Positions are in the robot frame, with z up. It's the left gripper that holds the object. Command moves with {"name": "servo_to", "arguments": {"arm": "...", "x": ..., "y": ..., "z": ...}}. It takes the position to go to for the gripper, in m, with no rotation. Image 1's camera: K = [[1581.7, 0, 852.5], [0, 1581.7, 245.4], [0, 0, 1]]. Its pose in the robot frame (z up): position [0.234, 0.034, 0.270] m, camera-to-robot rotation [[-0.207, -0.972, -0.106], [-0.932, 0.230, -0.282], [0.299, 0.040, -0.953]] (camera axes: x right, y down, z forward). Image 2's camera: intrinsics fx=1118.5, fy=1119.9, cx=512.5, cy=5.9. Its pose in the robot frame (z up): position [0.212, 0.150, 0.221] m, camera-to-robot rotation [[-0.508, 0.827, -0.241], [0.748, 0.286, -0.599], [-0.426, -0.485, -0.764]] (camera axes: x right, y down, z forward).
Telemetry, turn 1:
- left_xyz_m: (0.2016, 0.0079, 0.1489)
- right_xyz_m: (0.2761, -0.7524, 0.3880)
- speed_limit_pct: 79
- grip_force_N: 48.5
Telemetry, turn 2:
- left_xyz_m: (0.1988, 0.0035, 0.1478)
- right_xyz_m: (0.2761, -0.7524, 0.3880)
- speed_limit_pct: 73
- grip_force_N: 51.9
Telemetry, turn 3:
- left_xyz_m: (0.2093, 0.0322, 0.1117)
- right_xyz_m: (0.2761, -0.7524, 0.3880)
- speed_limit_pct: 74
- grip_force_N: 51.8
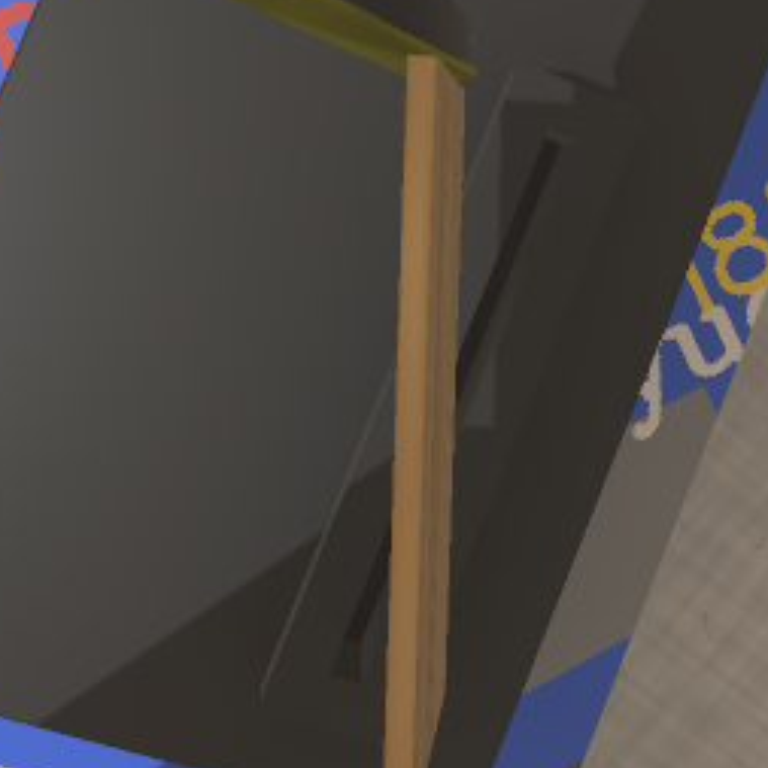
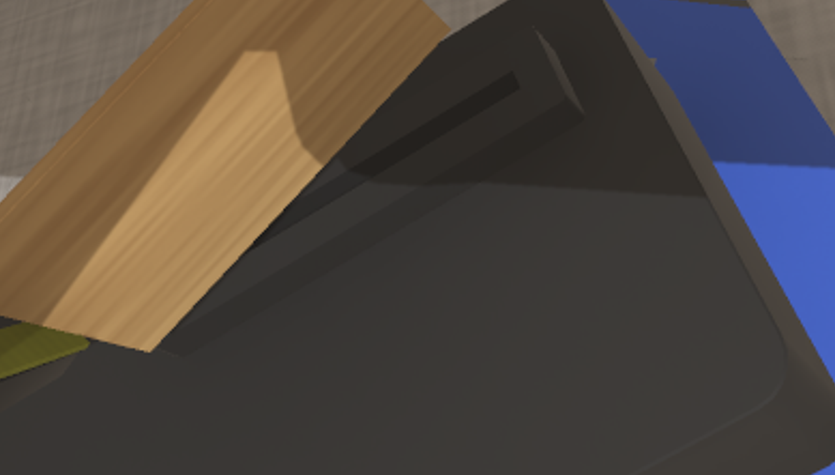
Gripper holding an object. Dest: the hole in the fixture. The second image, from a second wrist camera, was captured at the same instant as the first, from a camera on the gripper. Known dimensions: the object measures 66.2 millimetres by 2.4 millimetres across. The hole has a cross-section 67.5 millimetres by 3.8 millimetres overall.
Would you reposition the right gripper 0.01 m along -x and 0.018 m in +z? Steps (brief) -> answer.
Now at (0.2761, -0.7524, 0.3880)
Move by (-0.0100, 0.0000, 0.0180)
x: 0.2761 - 0.0100 = 0.2661
y: -0.7524 + 0.0000 = -0.7524
z: 0.3880 + 0.0180 = 0.4060
Answer: {"name": "servo_to", "arguments": {"arm": "right", "x": 0.2661, "y": -0.7524, "z": 0.4060}}

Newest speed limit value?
74%

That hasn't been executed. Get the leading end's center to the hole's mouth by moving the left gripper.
{"name": "servo_to", "arguments": {"arm": "left", "x": 0.2063, "y": 0.0310, "z": 0.1022}}
